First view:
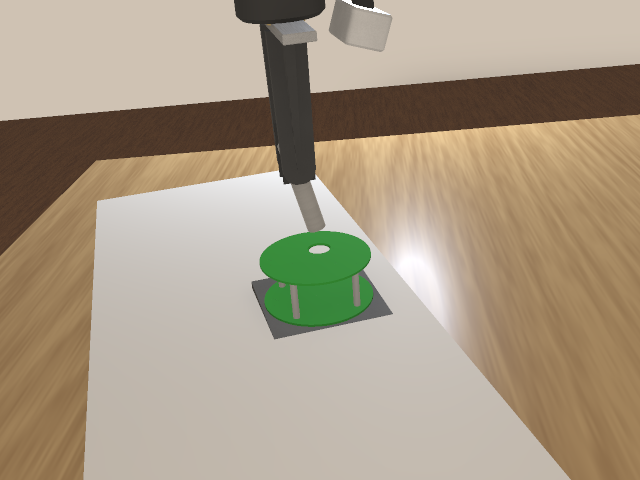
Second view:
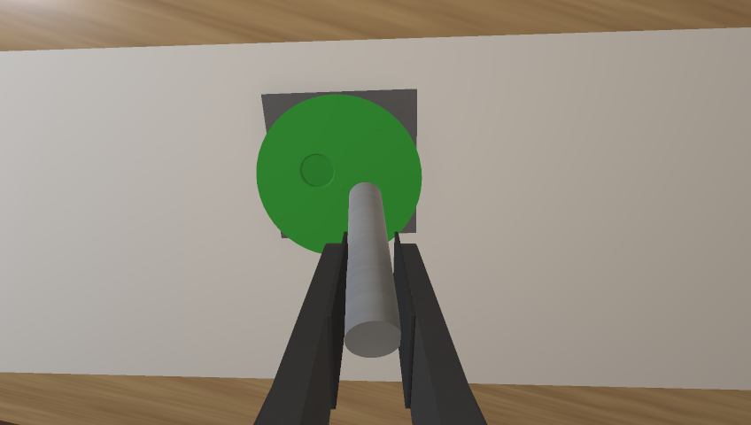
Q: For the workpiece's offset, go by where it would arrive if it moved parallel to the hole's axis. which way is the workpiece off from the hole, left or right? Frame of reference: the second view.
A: right

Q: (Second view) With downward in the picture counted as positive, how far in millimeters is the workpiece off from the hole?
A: +4.9 mm

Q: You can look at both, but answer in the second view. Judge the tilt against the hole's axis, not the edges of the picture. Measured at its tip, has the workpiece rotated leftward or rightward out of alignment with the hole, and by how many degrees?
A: Leftward, 2°

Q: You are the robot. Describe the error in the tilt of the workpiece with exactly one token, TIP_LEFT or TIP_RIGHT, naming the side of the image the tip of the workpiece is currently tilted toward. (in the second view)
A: TIP_LEFT

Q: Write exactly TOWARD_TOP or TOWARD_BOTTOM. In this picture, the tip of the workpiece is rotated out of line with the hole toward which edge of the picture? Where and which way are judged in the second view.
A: TOWARD_TOP

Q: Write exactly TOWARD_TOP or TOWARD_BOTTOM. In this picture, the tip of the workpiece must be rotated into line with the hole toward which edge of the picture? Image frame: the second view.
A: TOWARD_BOTTOM
